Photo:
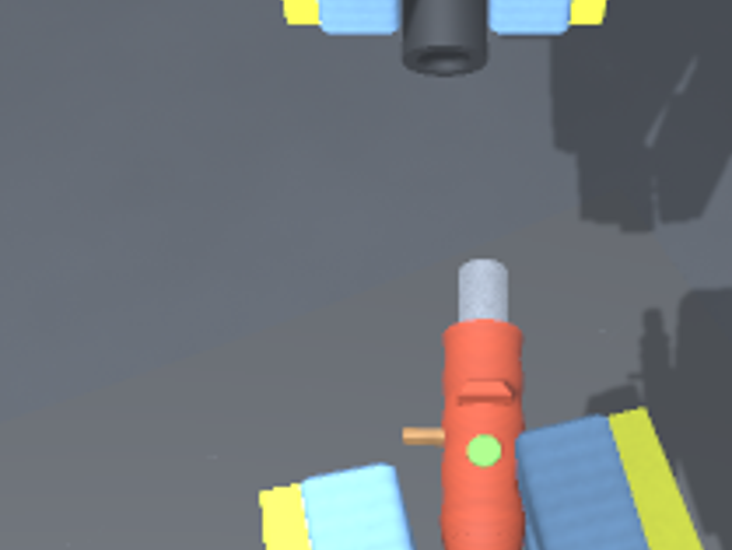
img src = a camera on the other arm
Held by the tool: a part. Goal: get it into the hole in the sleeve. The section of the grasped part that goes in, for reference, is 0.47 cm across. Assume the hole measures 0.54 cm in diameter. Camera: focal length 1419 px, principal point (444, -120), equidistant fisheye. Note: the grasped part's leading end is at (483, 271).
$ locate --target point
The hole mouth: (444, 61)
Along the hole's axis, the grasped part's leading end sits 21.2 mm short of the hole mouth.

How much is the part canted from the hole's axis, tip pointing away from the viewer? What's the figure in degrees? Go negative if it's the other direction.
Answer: 18
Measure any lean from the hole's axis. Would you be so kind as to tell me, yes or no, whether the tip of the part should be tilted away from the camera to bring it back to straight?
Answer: No
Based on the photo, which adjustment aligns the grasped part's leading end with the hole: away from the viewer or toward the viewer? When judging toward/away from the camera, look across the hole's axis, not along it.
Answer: Toward
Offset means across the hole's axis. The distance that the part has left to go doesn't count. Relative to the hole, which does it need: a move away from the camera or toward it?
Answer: toward
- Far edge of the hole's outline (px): (445, 70)
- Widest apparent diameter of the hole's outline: 53 px
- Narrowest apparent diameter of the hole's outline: 20 px
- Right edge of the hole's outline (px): (471, 61)
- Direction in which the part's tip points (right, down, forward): [0.01, -0.69, 0.72]
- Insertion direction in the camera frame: [0.00, -0.88, 0.48]
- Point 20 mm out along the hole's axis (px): (444, 255)
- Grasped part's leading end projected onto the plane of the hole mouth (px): (481, 66)
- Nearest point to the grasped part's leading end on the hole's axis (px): (444, 267)
